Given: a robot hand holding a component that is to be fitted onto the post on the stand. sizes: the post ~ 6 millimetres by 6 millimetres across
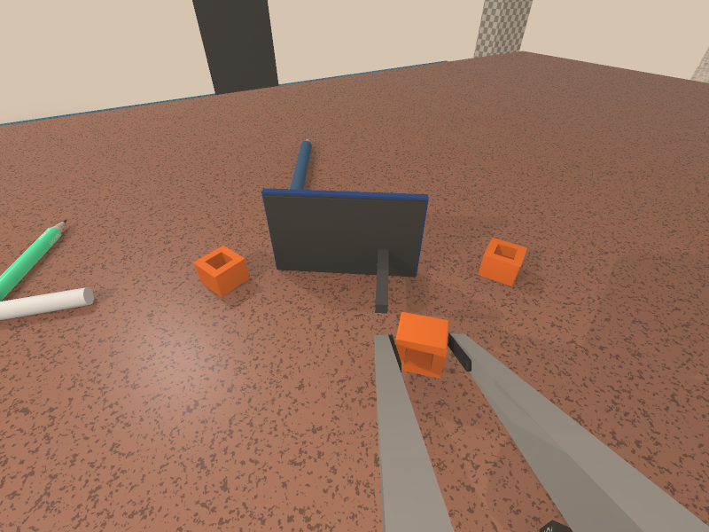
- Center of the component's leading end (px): (422, 330)
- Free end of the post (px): (381, 309)
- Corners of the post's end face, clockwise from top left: (375, 304), (388, 305), (387, 313), (374, 312)
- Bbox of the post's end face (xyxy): [374, 304, 388, 313]
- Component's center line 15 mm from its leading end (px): (418, 358)
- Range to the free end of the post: 16.7 cm
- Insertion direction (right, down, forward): [0.08, -0.65, 0.76]
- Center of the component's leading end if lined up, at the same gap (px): (380, 328)
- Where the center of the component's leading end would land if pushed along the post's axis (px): (420, 311)
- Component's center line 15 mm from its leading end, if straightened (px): (425, 359)

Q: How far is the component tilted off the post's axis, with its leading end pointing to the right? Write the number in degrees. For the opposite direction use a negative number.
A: 10

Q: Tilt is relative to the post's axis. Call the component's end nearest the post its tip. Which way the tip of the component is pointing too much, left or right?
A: It points too much to the right.
